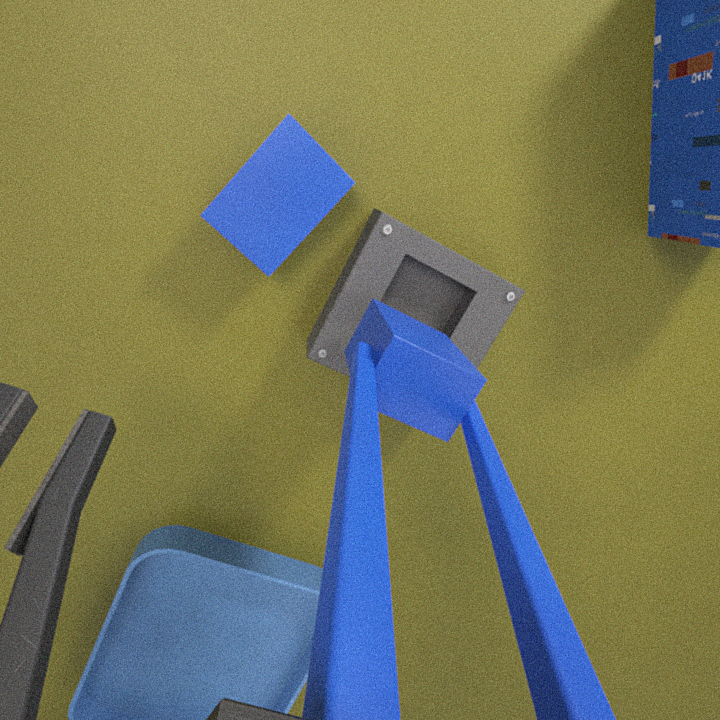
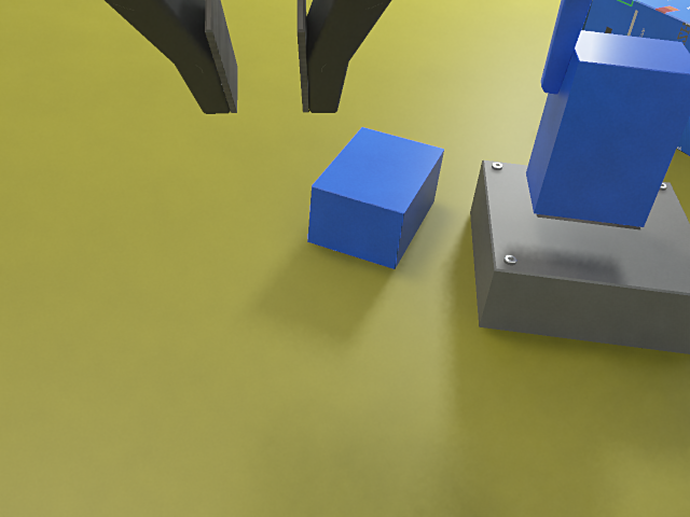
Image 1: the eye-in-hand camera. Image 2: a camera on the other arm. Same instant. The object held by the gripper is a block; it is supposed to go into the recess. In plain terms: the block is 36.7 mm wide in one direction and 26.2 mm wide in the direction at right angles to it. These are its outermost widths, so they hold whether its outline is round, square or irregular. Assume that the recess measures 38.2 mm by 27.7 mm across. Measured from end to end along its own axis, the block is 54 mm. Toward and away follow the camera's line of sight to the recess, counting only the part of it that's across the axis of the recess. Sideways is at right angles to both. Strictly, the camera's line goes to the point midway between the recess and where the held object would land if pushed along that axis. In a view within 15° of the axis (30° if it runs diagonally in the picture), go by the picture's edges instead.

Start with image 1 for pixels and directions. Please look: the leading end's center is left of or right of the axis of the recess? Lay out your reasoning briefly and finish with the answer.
Leading end at (395, 342), recess at (427, 300)
Gap along the axis ≈ 14.2 mm
Pushed straight in, it lands at (390, 333)
Its miss has a component of 36.2 px left
Scale that way ≈ 2.15 px/mm
Offset = 36.2 / 2.15 = 16.8 mm
=> left
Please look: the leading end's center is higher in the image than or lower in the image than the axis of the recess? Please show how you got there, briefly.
Leading end at (395, 342), recess at (427, 300)
Gap along the axis ≈ 14.2 mm
Pushed straight in, it lands at (390, 333)
Its miss has a component of 32.3 px down in the image
Scale that way ≈ 2.11 px/mm
Offset = 32.3 / 2.11 = 15.3 mm
=> lower
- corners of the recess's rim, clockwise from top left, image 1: (405, 253), (477, 291), (446, 343), (376, 308)
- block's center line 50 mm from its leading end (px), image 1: (419, 386)
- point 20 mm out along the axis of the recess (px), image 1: (437, 310)
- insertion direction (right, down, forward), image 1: [-0.11, -0.33, 0.94]
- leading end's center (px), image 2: (582, 199)
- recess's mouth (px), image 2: (582, 203)
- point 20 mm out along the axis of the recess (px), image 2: (598, 157)
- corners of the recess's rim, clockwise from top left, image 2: (528, 178), (625, 189), (641, 230), (536, 217)
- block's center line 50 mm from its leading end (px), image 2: (628, 63)
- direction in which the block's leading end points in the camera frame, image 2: [-0.08, 0.78, 0.61]
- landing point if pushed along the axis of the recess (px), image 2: (570, 232)
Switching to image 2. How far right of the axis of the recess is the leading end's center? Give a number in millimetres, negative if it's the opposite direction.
-0.6
